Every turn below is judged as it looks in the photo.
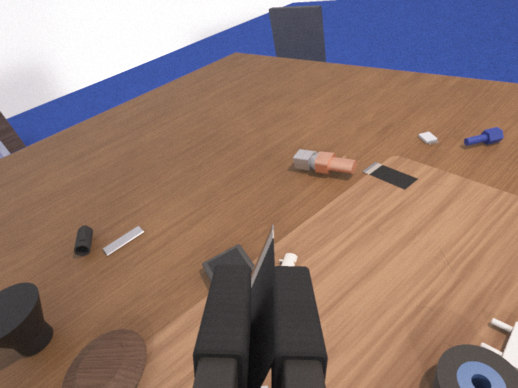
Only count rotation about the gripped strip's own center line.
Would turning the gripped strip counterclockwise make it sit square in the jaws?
Yes
